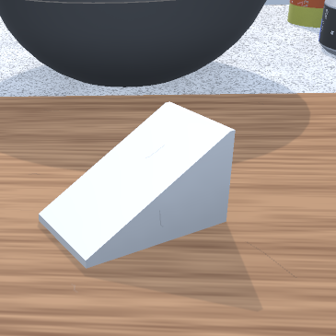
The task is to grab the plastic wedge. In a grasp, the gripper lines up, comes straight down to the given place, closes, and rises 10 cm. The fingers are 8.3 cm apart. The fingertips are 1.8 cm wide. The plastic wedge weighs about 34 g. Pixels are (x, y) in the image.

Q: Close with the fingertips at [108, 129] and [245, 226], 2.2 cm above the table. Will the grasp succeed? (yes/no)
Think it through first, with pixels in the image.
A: Way in: clear.
The fingers overlap it by 0.8 cm from their tips.
Width at the pads: 3.3 cm
Once gripped, the pads press on it head-on.
Weight: about 34 g
Center of mass: [150, 186], 0.4 cm horizontally from the middle of where it's gripped
The pads can hold that.
Answer: yes
